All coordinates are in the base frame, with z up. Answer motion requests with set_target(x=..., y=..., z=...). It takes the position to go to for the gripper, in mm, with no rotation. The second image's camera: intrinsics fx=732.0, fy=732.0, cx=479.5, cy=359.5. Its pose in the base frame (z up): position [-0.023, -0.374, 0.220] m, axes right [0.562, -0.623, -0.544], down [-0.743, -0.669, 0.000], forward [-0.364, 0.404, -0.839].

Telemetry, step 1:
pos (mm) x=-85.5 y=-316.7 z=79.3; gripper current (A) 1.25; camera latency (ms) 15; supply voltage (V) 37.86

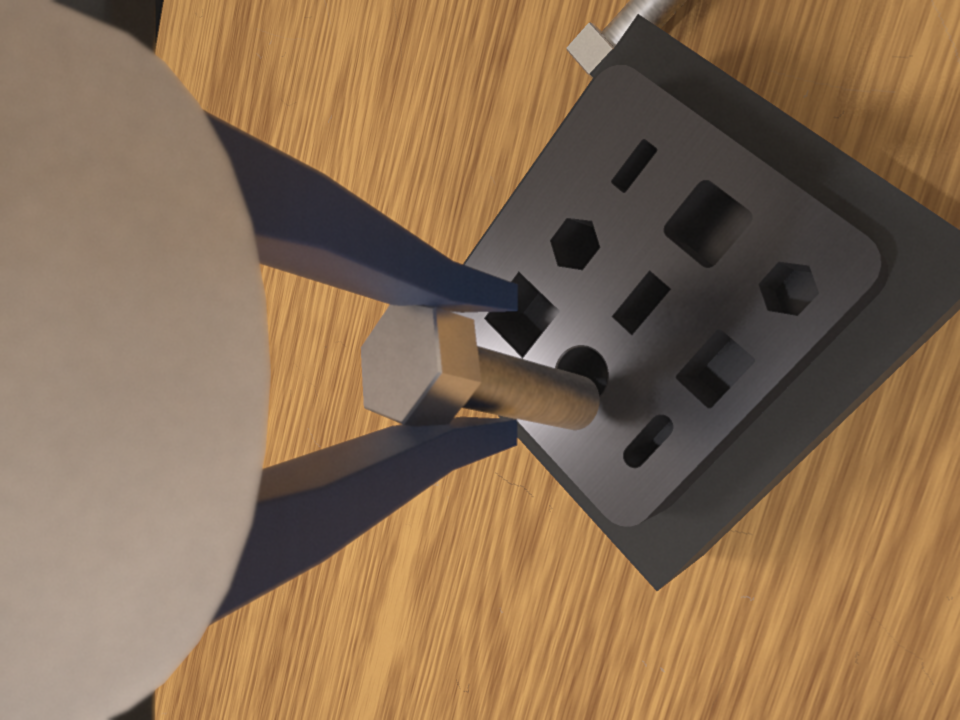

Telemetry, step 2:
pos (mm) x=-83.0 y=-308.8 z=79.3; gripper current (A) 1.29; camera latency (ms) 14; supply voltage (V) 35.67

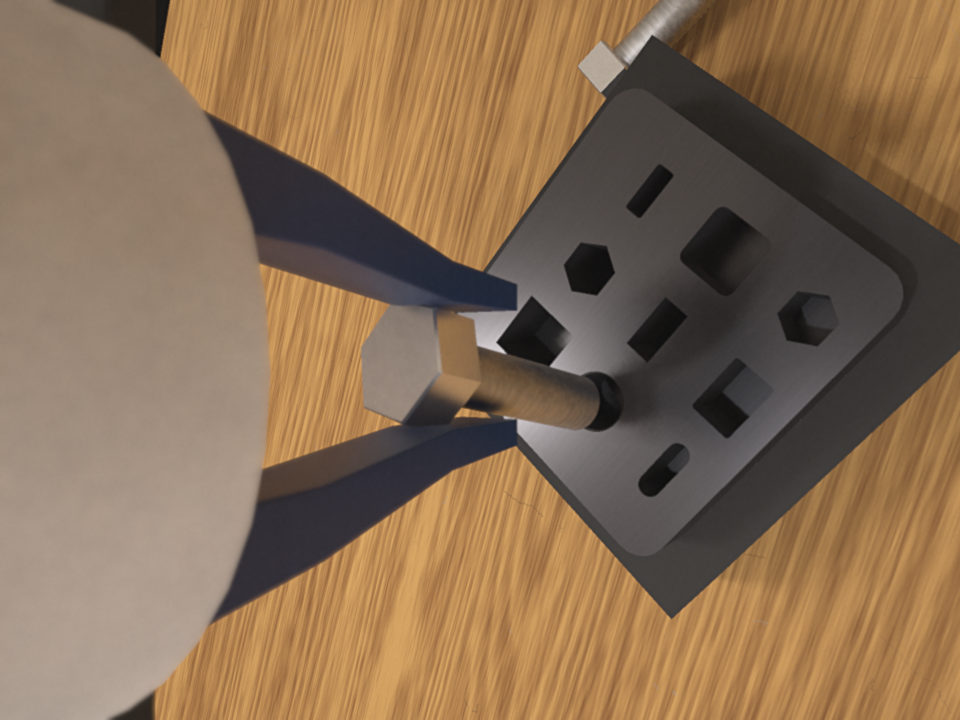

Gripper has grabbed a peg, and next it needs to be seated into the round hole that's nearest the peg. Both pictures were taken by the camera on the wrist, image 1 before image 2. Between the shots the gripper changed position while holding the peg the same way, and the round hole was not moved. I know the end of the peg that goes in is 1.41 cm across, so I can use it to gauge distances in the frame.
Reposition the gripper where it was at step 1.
set_target(x=-85.5, y=-316.7, z=79.3)
